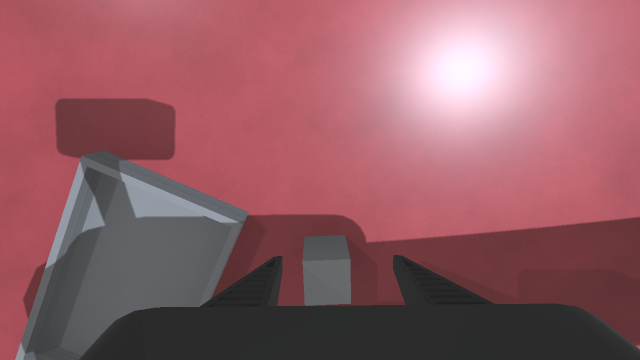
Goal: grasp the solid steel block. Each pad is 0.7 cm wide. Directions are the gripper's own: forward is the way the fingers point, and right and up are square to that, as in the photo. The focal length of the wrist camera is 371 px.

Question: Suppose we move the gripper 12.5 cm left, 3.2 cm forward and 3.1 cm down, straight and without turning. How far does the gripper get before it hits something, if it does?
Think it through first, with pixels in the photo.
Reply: Path of the gripper's tip: (337, 262) to (118, 289)
Height above the table: 3.8 cm to 0.6 cm
After 2.2 cm, a finger hits the solid steel block at (350, 274).
Answer: About 2.2 cm

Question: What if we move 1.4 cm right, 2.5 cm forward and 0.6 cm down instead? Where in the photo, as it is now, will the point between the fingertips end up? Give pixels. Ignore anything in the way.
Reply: (360, 252)

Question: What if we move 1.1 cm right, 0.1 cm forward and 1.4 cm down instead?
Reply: (359, 288)

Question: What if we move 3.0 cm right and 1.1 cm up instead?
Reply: (400, 241)

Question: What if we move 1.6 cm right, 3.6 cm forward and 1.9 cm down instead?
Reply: (361, 266)

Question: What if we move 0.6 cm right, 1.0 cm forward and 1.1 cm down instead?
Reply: (348, 274)

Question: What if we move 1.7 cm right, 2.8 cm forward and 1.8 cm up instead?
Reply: (366, 210)
